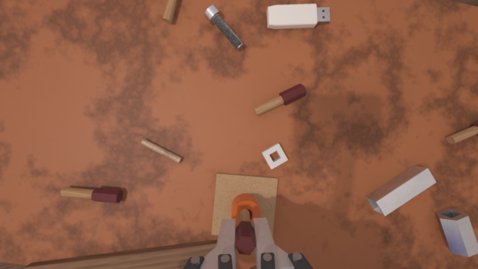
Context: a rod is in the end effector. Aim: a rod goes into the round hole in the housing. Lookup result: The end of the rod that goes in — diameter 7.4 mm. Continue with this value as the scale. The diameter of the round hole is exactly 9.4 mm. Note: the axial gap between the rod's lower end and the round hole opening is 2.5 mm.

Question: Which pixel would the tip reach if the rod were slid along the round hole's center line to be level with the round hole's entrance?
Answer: [244, 212]
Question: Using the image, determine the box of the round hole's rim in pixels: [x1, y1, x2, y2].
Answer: [240, 209, 252, 221]
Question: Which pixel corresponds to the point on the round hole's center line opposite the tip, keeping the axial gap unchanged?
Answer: [246, 217]
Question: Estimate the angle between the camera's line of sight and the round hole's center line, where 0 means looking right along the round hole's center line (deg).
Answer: 22.4 degrees
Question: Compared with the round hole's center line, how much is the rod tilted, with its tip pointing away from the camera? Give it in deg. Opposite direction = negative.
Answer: 0.6
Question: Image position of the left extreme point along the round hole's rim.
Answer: [240, 216]
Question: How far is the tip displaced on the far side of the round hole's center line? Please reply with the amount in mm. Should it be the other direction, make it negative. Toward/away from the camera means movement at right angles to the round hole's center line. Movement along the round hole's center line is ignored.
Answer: -3.1
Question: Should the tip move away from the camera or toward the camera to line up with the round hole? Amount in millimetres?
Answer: away, 3.1 mm
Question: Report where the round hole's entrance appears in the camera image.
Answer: [246, 215]
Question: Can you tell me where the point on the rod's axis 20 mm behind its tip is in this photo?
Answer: [244, 225]
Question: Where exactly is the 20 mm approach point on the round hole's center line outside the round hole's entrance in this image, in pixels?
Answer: [248, 227]
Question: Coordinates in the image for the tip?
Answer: [244, 213]
